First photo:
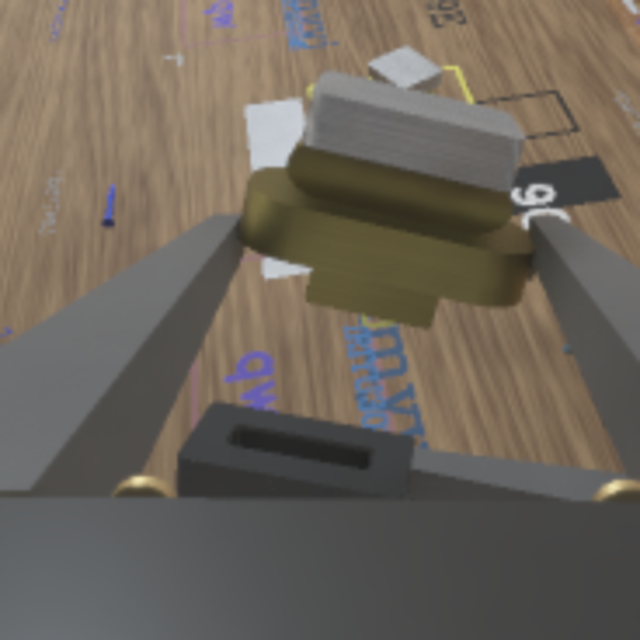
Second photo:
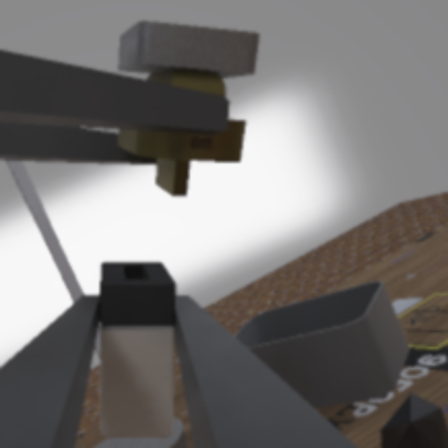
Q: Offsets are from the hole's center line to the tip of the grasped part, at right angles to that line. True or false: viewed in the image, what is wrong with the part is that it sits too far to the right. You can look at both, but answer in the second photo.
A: True
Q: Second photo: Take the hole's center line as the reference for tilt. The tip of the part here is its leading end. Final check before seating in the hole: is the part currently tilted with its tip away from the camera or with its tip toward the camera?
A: It is tilted with its tip 6° away from the camera.
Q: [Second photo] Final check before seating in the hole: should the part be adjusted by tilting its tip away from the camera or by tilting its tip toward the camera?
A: It should be adjusted by tilting its tip 6° toward the camera.
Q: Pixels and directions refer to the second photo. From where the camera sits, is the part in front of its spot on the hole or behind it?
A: in front
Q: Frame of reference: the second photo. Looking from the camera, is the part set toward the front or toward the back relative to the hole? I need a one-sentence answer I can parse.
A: It is set toward the front.
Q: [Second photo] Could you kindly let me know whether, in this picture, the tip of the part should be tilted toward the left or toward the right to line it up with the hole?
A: The tip should be tilted toward the right.
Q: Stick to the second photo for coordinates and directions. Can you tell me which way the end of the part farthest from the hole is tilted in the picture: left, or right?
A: Right
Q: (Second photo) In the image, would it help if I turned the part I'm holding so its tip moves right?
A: Yes
